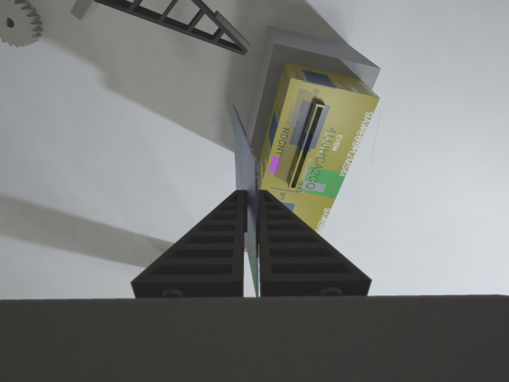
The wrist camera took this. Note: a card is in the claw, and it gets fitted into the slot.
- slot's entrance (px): (305, 150)
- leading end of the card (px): (235, 152)
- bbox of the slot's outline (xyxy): [290, 106, 323, 188]
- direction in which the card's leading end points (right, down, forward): [-0.14, -0.44, 0.89]
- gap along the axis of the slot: 13 mm
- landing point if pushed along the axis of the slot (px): (236, 142)
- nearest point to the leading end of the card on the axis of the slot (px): (308, 160)
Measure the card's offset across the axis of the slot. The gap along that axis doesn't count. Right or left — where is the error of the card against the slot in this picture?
Left
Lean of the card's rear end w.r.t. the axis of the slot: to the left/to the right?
right
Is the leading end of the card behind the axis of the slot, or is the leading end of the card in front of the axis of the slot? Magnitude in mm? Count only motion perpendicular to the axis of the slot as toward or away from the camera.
in front, 12 mm
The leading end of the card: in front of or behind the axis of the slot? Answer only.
in front
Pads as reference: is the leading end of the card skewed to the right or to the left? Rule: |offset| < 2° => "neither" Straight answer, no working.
left
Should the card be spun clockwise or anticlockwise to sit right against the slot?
clockwise
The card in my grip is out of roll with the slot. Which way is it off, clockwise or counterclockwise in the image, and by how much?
Counterclockwise, by 12°.
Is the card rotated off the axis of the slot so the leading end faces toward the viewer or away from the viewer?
away
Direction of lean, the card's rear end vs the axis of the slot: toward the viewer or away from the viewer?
toward
